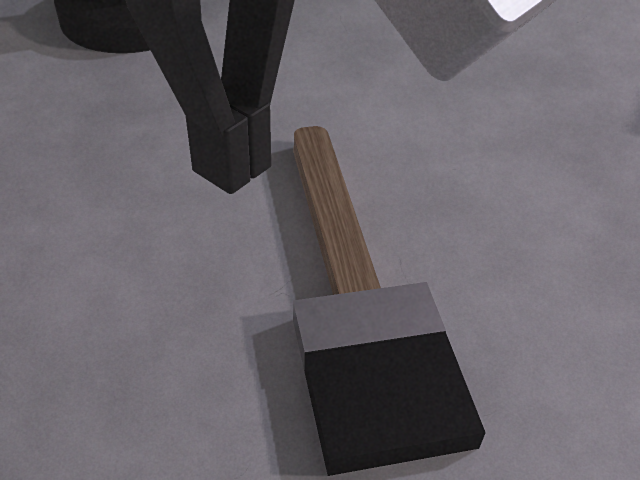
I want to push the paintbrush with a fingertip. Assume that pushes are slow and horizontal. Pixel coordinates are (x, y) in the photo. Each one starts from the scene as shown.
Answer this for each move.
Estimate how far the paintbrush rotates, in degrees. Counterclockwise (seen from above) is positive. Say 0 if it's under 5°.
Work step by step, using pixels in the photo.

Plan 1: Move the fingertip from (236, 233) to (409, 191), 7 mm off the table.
Center of mass: (360, 304)
Looking along the push, its line passes 56 mm left of the center of mass.
Pushing on the left turns it clockwise.
Answer: -34

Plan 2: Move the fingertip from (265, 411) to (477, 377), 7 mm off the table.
Center of mass: (360, 304)
Looking along the push, its line passes 44 mm right of the center of mass.
Pushing on the right turns it counterclockwise.
Answer: 40

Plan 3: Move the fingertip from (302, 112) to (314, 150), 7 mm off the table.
Center of mass: (360, 304)
The line of the push goes through the center of mass.
That leaves almost no lever to turn it.
Answer: 0
